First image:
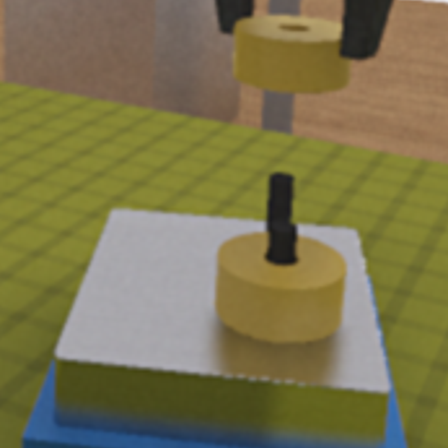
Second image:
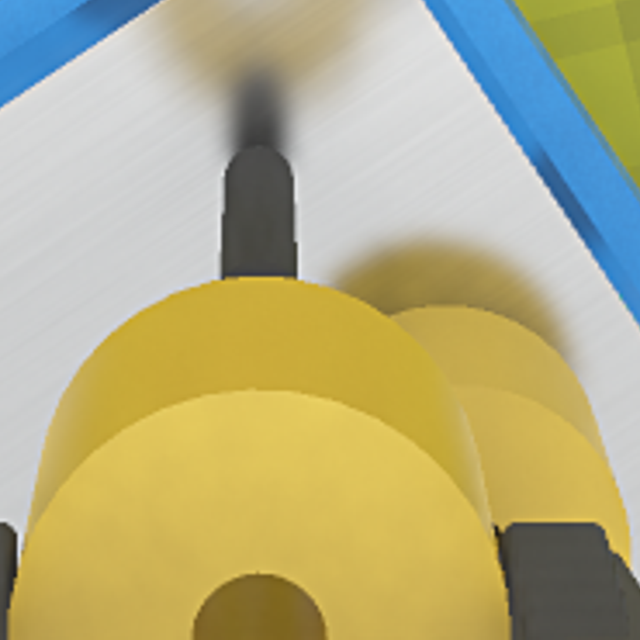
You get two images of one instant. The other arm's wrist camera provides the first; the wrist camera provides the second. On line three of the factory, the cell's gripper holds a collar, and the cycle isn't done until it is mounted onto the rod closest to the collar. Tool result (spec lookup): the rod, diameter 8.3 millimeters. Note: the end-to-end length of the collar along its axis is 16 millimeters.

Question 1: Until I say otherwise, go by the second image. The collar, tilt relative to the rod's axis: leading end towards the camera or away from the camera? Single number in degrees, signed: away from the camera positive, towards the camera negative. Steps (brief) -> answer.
If it were straight, the collar would be seen about 33° from end-on
It's seen about 33° from end-on
Its rear end leans 33 - 33 = 0°
Answer: 0
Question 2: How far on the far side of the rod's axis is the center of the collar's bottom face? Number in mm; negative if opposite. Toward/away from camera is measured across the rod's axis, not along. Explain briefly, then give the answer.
The second image: leading end at x=259, y=496, rod at x=258, y=300
The first image: leading end at x=290, y=77, rod at x=281, y=176
Let g be the gap along the axis, d the offset away from the second image's camera, and s the offset to the right in the second image
s ≈ 0.1 mm
In the second image it looks 14.4 mm out along the axis: 0.47 g + 0.88 d = 14.4
In the first image it looks 31.3 mm out along the axis: 0.94 g - 0.3 d - 0.18 s = 31.3
Solving: g = 32.9 mm, d = -1.2 mm
Answer: -1.2
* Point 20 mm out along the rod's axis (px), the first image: x=285, y=117
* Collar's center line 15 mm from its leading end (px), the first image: x=293, y=31
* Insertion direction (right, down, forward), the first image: [-0.03, 0.98, 0.22]
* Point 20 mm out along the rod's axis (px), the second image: x=258, y=418
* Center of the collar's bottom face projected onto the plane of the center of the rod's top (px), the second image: x=259, y=286
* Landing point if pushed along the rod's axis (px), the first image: x=284, y=175
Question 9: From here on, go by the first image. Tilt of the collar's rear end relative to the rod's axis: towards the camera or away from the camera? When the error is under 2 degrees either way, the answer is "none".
none
